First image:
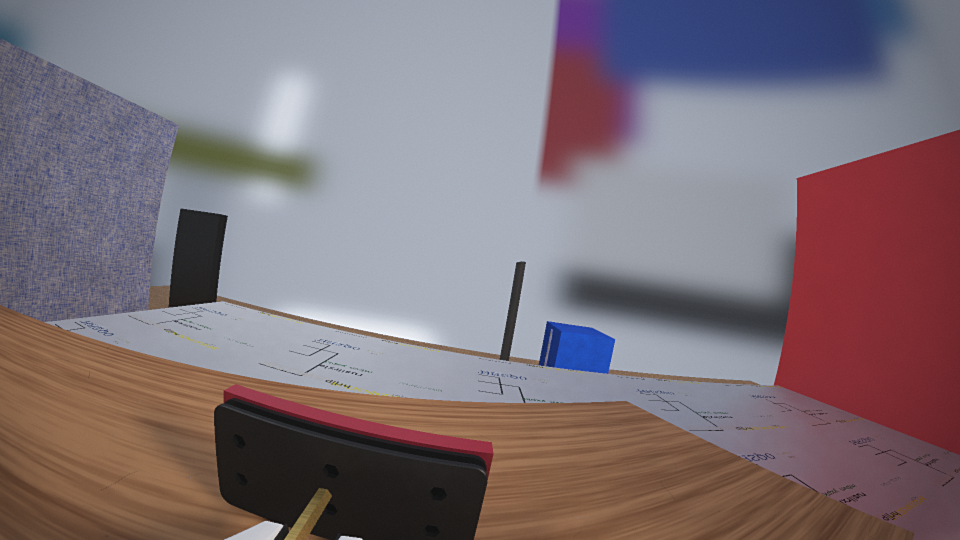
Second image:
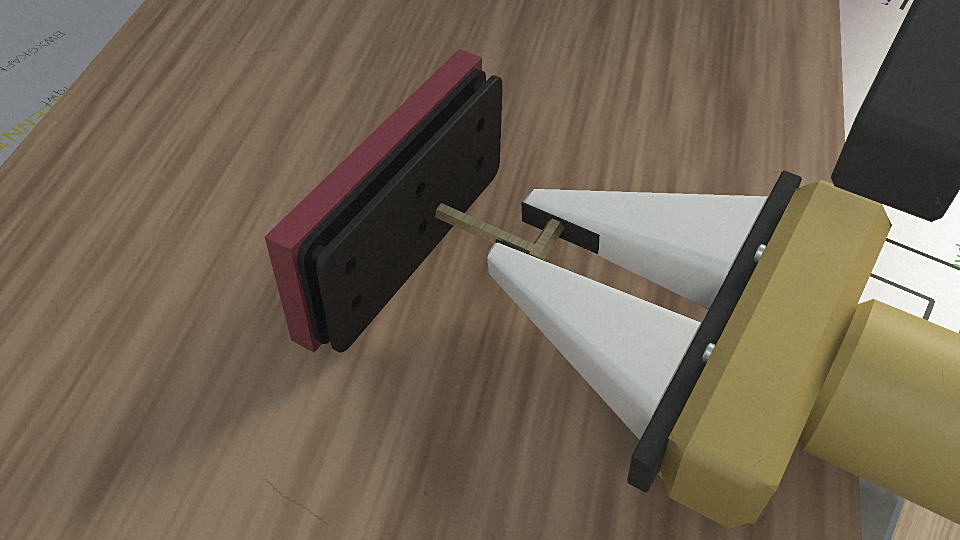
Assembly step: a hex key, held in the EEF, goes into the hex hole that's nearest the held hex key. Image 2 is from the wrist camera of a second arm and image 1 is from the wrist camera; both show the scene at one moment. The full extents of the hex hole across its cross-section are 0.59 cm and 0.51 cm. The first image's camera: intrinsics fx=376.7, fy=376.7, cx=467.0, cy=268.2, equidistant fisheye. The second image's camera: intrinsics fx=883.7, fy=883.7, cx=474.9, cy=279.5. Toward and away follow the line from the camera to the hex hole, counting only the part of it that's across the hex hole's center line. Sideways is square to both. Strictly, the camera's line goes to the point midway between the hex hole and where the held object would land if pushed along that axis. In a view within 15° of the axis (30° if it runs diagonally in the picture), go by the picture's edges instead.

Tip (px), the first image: (324, 494)
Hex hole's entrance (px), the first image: (330, 471)
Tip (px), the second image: (438, 210)
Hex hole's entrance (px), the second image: (420, 190)
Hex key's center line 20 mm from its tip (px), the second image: (495, 235)
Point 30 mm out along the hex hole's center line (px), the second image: (507, 228)
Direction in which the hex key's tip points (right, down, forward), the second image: [-0.85, -0.40, 0.33]
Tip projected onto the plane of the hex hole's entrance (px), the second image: (421, 202)
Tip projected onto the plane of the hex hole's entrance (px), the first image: (330, 484)
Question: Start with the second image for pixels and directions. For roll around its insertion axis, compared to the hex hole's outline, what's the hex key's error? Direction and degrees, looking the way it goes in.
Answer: Counterclockwise 9°
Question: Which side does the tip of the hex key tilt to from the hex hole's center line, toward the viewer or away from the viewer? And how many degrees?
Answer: 0 degrees
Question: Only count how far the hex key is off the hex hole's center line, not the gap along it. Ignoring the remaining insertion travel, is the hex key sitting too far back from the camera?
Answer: Yes.
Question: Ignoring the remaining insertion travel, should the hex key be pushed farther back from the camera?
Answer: No.
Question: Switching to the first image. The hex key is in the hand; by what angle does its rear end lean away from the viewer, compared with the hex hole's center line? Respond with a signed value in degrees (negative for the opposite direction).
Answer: 0
